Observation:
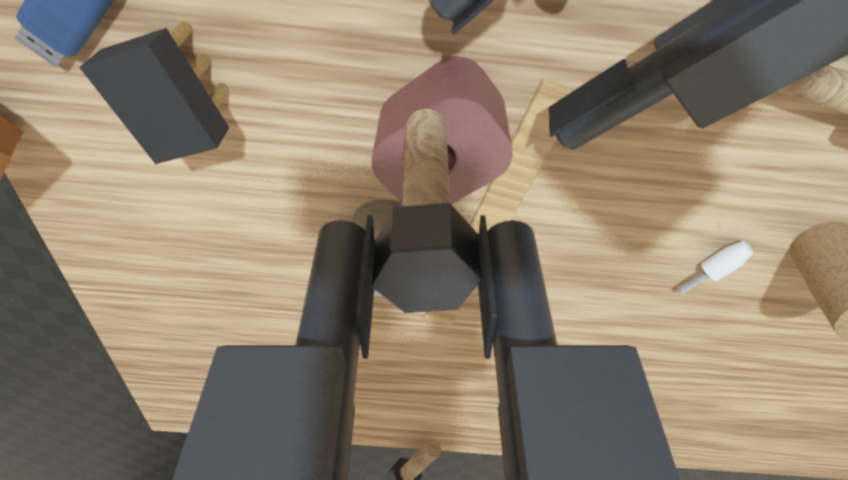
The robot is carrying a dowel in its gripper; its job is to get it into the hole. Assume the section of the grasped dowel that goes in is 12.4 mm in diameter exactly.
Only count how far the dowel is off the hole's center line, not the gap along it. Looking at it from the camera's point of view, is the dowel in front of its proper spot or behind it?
front
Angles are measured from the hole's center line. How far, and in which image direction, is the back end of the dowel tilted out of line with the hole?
2° to the right
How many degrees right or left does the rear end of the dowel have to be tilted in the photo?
2° left.
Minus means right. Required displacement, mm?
-3.7 mm
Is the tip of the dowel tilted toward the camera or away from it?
toward
